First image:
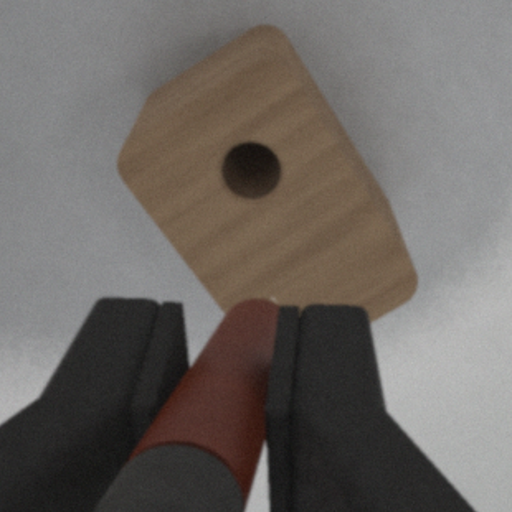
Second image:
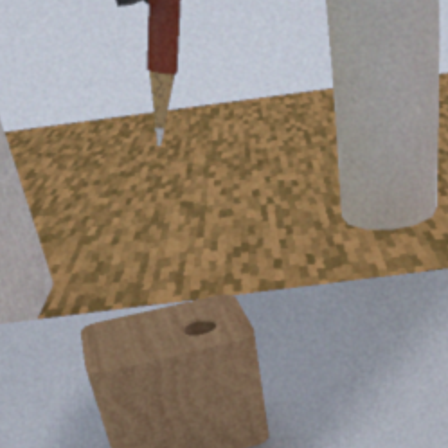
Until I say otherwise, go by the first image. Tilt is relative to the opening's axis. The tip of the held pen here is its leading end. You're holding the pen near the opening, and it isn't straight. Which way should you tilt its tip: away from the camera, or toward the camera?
toward
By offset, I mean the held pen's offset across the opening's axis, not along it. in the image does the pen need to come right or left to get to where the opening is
left
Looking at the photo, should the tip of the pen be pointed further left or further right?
It should be pointed further left.
